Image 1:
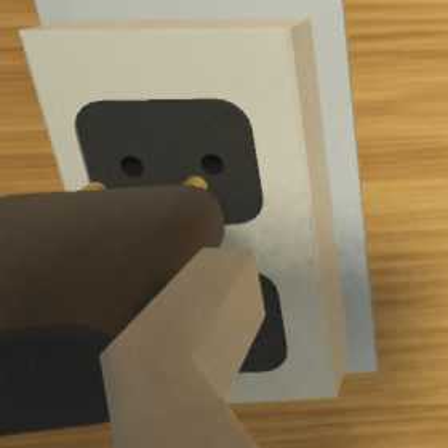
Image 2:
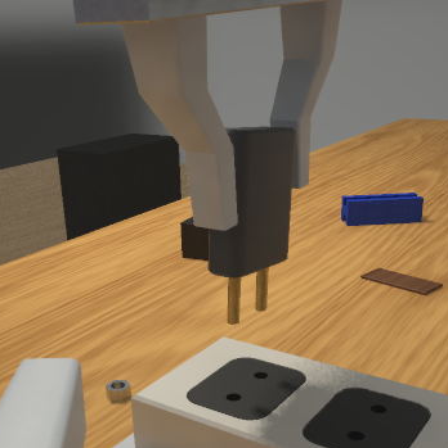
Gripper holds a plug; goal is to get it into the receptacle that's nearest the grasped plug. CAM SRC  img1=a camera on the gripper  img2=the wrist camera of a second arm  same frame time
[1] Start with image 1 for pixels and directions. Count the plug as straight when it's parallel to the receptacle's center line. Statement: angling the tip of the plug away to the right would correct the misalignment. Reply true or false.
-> true

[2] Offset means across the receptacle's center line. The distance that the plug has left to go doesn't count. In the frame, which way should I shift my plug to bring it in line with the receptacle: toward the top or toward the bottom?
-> bottom

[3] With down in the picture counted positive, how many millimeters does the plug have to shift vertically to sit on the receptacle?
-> 3.4 mm

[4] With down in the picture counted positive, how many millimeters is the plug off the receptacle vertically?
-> -3.4 mm

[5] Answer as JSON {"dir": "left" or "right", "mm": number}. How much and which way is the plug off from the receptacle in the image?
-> {"dir": "right", "mm": 5.7}

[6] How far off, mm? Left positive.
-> -5.7 mm
